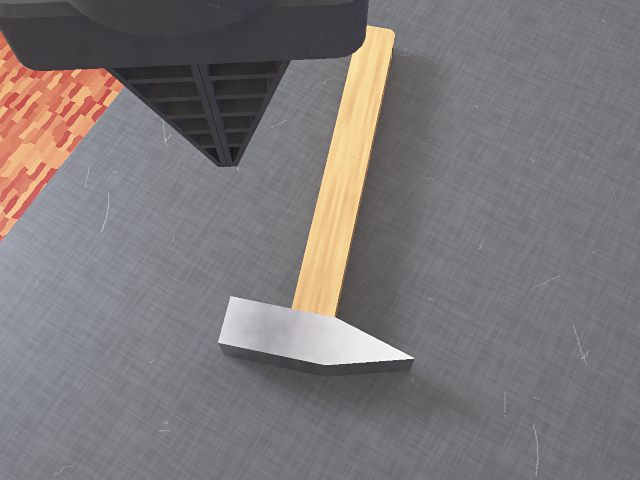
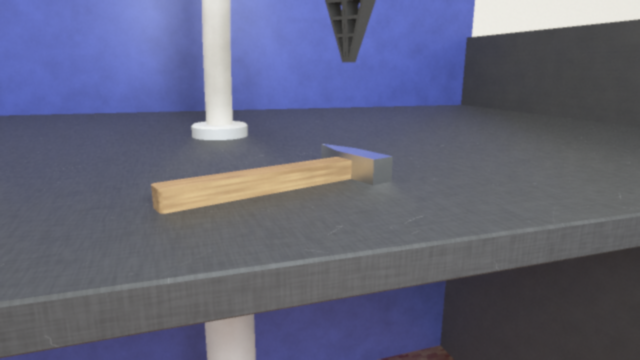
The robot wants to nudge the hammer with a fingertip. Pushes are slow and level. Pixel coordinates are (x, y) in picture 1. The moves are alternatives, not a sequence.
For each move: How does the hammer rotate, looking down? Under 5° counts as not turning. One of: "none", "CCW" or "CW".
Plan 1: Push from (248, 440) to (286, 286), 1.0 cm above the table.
CW
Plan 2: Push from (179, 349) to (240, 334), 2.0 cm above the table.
none
